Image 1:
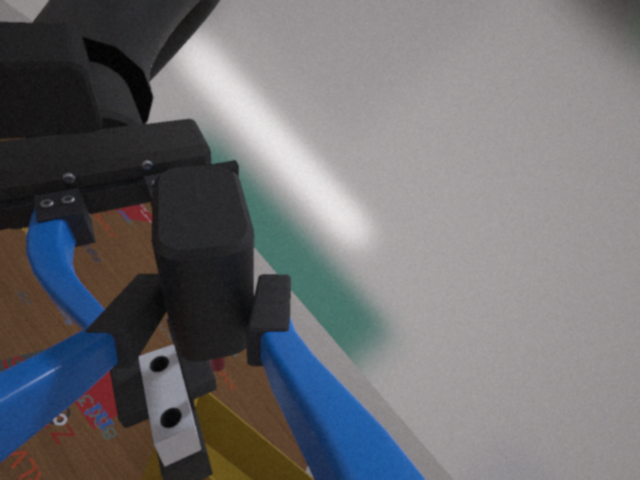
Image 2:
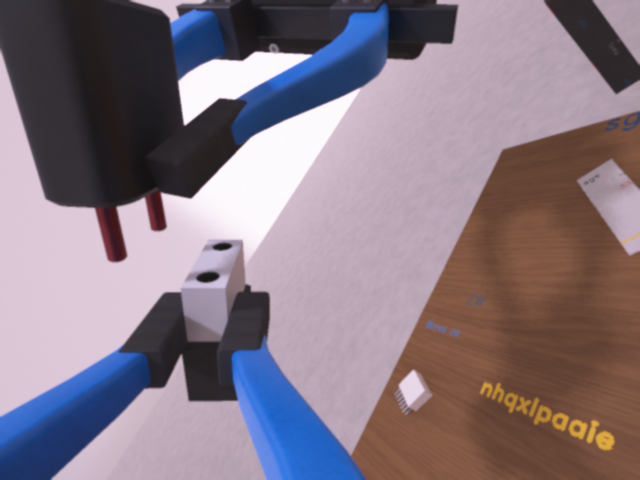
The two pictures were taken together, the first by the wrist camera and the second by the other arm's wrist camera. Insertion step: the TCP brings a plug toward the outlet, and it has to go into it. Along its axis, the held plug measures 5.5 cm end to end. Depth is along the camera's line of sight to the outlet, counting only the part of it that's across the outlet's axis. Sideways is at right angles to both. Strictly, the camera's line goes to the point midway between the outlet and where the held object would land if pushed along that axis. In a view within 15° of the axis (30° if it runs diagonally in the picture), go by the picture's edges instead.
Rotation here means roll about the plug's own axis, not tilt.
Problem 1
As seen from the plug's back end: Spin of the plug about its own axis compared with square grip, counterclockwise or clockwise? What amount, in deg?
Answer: 14.8° counterclockwise
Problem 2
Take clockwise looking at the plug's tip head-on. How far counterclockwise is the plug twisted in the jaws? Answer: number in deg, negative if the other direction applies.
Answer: -14.8
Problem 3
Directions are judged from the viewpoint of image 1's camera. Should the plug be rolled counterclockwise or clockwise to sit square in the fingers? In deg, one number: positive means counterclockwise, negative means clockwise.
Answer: -14.8
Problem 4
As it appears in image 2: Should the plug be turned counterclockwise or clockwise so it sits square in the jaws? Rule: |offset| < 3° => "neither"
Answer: Clockwise
